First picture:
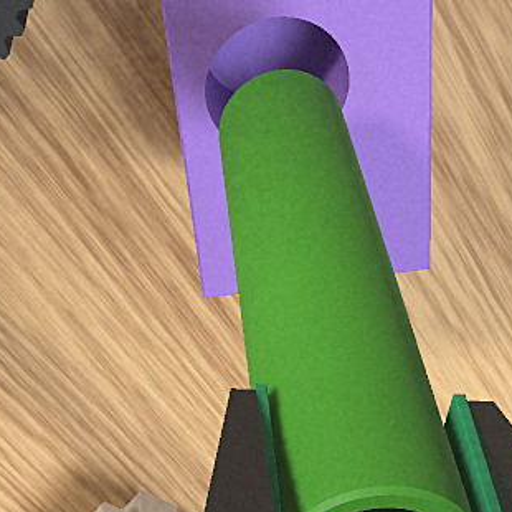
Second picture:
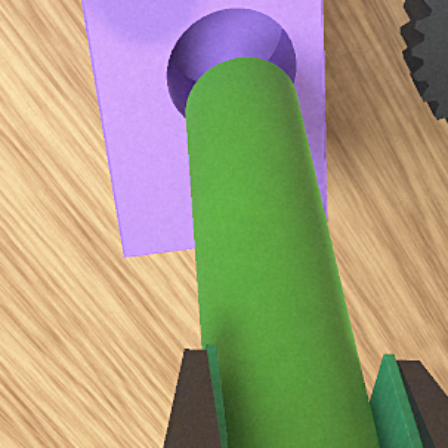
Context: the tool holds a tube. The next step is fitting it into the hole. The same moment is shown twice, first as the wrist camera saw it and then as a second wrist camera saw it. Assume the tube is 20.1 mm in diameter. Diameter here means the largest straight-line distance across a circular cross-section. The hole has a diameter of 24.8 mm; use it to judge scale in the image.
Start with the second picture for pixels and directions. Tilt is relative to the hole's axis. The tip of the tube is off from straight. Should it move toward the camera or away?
away
